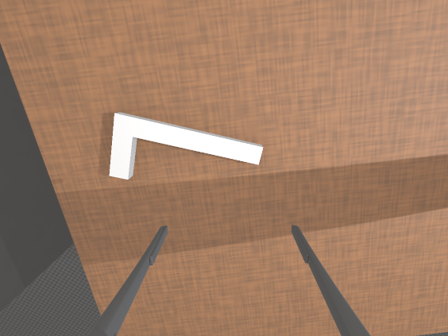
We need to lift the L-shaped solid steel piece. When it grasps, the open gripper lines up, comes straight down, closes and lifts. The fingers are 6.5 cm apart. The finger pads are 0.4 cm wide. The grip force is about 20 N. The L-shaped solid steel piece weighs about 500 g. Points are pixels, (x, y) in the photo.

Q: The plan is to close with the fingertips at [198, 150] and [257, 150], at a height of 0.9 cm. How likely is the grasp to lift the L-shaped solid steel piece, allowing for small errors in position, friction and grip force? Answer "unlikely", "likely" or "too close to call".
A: unlikely
